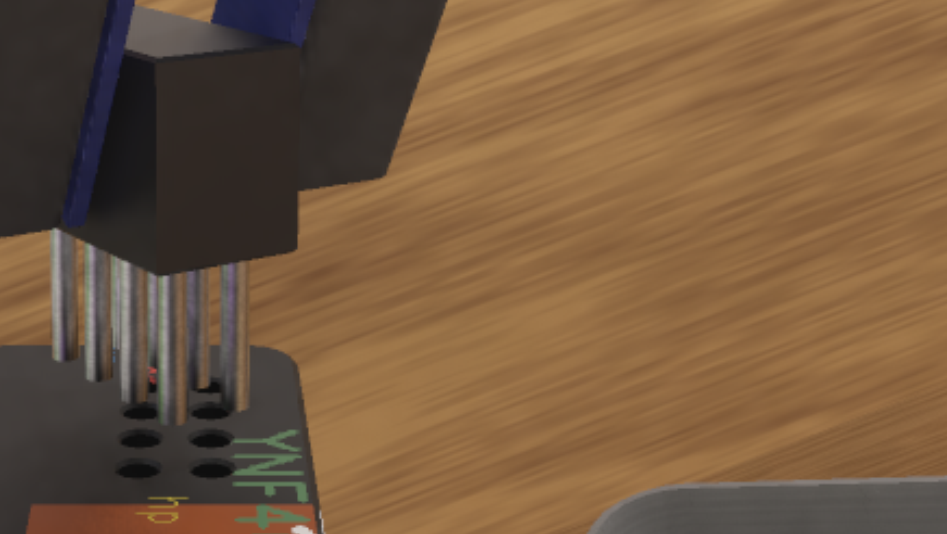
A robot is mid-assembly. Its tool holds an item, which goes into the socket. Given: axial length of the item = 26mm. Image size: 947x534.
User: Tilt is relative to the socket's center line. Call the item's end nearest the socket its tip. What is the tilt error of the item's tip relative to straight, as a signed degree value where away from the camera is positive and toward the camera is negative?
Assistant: -2°

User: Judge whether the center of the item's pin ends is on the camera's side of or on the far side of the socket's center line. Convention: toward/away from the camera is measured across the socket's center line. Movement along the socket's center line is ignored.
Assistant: Camera's side

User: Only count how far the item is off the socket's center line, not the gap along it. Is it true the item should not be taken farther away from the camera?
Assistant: No

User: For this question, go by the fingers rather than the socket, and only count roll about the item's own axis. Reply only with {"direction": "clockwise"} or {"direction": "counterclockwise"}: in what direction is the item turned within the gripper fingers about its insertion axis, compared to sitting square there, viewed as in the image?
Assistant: {"direction": "counterclockwise"}

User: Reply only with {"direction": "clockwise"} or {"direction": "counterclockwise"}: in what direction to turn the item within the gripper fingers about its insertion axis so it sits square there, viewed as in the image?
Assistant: {"direction": "clockwise"}

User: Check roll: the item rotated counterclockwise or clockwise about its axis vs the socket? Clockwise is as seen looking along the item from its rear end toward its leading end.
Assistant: Counterclockwise
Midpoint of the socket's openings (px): (175,424)
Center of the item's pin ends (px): (146,380)
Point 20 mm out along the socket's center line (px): (175,160)
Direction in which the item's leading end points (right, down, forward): [0.00, 0.98, 0.20]
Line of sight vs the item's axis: 70°
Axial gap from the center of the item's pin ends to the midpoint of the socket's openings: 4 mm
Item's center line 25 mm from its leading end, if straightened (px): (144,40)
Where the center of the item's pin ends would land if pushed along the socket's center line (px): (147,431)
